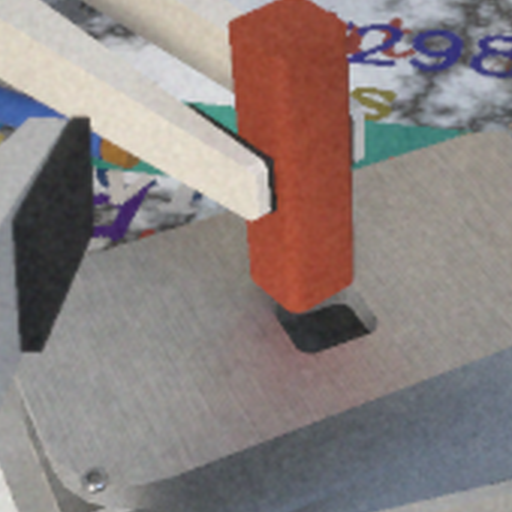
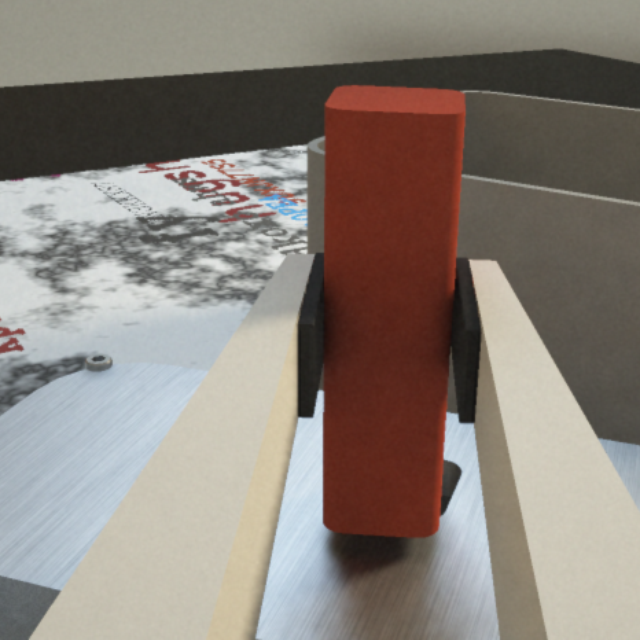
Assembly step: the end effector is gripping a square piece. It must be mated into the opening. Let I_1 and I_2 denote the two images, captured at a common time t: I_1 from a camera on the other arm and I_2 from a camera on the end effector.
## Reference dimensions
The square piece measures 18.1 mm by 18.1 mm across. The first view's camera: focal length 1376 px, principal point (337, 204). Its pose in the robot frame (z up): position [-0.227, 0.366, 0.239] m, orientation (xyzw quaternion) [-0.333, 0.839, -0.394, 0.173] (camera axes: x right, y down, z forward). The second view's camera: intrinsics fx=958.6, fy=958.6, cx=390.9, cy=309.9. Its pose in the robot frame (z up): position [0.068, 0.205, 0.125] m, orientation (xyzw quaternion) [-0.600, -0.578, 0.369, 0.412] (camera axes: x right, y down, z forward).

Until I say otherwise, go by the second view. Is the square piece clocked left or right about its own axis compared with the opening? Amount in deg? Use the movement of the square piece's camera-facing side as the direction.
13° right

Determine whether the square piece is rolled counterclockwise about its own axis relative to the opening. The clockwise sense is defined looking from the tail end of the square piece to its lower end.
yes

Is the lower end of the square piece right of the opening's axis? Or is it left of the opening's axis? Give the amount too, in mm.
2.6 mm left

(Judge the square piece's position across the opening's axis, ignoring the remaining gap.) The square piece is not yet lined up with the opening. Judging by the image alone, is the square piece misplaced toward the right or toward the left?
Toward the left

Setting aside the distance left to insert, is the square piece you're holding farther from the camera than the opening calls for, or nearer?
Nearer

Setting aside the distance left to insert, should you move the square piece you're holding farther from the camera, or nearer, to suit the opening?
Farther

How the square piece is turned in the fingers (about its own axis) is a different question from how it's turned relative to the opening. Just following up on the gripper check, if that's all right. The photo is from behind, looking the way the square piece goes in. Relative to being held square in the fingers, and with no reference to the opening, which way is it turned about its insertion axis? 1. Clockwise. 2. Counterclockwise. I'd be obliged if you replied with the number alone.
1

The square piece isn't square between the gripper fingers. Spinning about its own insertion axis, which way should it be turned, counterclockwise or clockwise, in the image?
counterclockwise

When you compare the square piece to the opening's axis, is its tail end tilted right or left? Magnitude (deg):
0°
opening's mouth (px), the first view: (324, 315)
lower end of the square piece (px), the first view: (302, 276)
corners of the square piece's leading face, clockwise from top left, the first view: (244, 273), (309, 238), (360, 279), (295, 317)
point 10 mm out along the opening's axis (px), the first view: (323, 280)
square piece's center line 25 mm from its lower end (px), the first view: (297, 186)
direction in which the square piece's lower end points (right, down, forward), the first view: [0.03, 0.78, 0.63]
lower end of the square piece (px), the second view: (383, 501)
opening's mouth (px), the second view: (399, 481)
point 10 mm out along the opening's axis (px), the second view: (401, 430)
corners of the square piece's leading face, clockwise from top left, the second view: (333, 467), (440, 474), (439, 539), (319, 531)
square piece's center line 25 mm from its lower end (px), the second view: (388, 360)
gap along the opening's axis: 2.8 mm
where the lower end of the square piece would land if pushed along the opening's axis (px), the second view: (382, 516)
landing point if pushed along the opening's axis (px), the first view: (303, 286)
